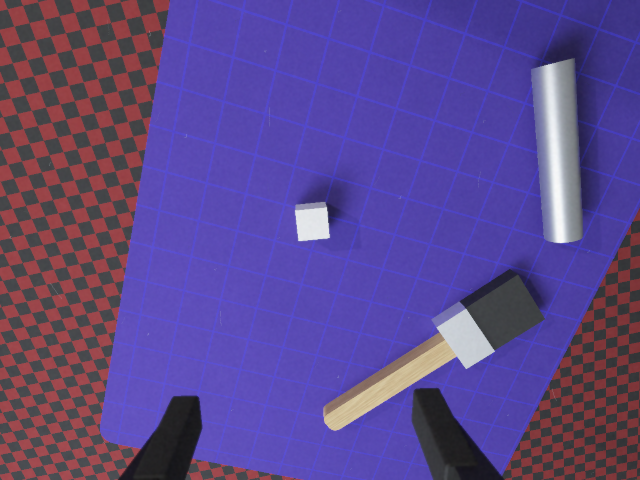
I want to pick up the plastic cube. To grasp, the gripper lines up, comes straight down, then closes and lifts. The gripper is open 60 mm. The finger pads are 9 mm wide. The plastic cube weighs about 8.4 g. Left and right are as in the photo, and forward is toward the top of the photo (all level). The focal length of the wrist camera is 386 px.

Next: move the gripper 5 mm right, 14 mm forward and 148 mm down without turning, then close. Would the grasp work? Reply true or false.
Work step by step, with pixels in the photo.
Open fingertips: (266, 231) and (359, 229)
Their height above the table: 31 mm
Way in: clear.
Between the pads: nothing. They close 10 mm short of it.
Answer: false
